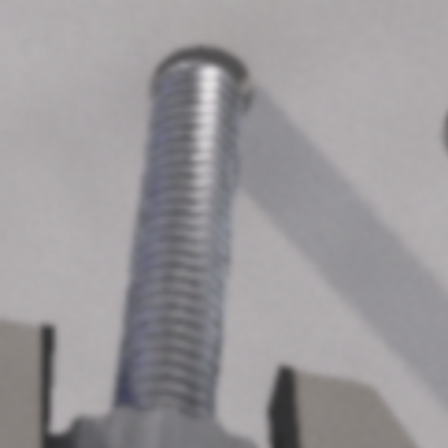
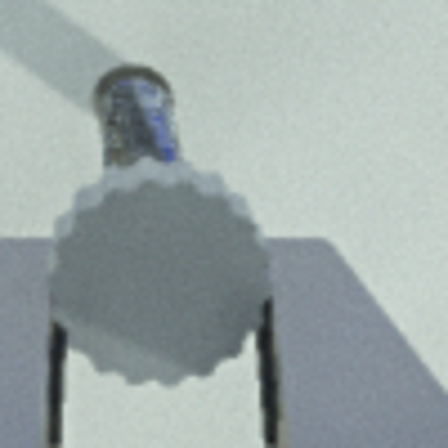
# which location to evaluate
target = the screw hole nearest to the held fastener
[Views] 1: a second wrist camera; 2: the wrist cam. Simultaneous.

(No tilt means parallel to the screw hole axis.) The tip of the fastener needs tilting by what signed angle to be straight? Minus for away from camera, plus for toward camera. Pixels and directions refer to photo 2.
+9.6°

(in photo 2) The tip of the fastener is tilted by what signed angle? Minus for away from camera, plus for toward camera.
-9.6°

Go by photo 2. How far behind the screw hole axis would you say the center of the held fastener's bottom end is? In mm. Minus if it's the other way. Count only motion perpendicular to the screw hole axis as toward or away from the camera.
0.5

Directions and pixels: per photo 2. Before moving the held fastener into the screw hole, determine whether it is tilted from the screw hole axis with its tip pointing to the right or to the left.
left

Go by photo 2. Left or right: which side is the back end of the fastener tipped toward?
Right
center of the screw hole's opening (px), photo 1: (201, 91)
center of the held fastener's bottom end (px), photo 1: (198, 95)
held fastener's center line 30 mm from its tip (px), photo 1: (170, 353)
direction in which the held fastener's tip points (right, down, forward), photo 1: [0.09, -0.65, 0.76]
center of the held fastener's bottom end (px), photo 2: (136, 112)
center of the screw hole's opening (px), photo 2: (132, 101)
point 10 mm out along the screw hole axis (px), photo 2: (133, 144)
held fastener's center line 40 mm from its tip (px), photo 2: (154, 243)
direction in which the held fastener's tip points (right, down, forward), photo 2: [-0.04, -0.26, 0.97]
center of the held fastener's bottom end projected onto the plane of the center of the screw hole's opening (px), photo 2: (136, 105)
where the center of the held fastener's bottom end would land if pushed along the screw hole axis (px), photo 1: (198, 85)
